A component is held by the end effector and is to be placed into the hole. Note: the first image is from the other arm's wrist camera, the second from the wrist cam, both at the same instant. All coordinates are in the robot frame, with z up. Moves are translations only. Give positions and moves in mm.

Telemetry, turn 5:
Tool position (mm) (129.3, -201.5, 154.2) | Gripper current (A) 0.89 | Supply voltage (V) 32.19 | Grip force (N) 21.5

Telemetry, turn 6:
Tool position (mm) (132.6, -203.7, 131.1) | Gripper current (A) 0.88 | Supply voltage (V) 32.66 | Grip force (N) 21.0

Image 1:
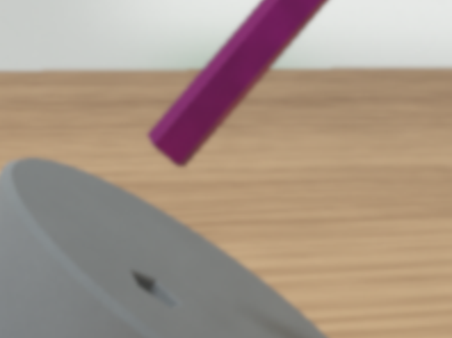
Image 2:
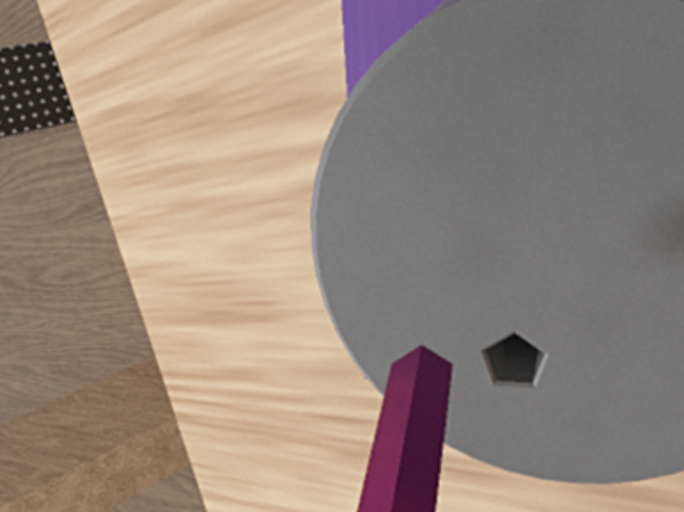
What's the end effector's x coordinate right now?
132.6
